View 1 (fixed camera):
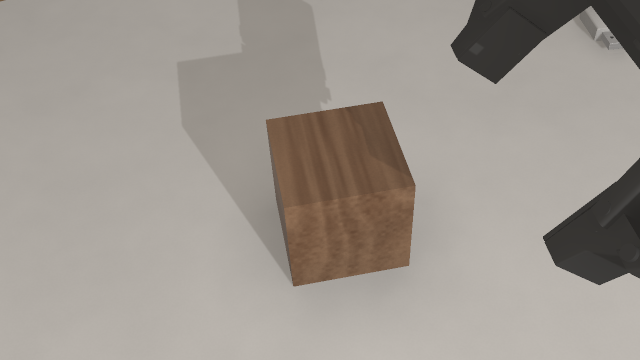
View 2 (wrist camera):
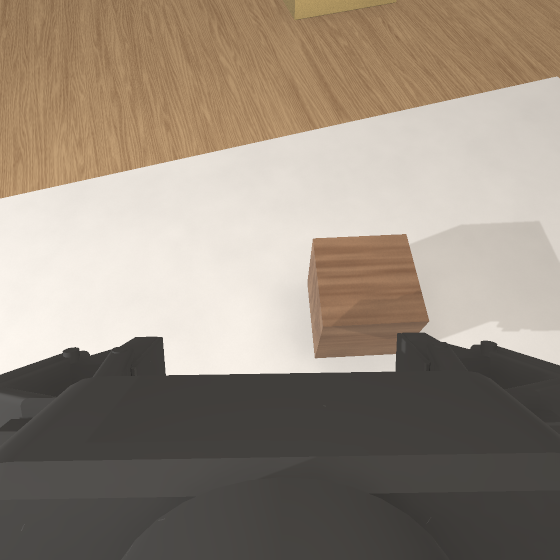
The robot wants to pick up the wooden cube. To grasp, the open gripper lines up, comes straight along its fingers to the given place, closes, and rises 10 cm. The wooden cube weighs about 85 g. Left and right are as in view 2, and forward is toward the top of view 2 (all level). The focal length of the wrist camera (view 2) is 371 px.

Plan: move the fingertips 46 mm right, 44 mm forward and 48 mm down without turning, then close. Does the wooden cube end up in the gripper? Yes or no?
Yes

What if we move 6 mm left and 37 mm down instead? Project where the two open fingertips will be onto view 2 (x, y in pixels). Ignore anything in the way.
[174, 387] and [359, 384]

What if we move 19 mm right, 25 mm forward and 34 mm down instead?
[231, 332] and [407, 329]

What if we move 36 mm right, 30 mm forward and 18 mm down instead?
[265, 309] and [453, 306]

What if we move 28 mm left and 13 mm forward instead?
[98, 331] and [318, 327]

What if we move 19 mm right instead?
[216, 364] and [446, 360]

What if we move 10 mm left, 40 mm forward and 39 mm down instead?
[179, 308] and [344, 306]

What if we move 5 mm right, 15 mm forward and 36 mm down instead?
[201, 354] and [379, 351]
